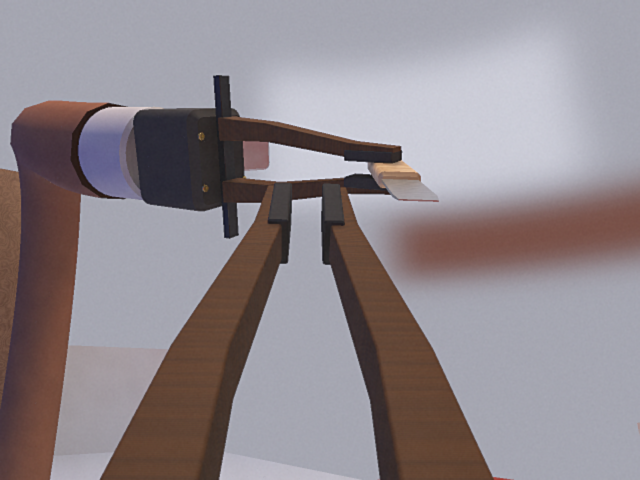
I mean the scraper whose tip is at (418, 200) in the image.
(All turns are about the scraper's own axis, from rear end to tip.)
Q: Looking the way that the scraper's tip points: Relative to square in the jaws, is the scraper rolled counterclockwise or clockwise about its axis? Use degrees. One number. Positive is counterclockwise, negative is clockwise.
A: +3
